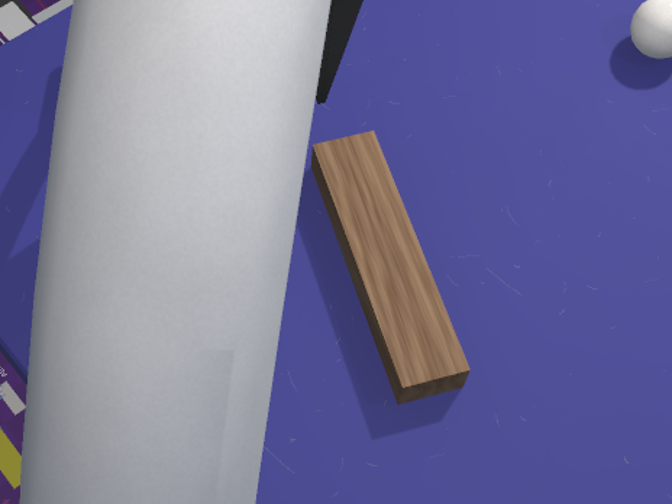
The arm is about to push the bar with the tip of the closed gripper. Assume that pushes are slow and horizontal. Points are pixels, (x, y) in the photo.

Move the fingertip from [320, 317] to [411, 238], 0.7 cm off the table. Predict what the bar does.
It slides along with almost no turn.
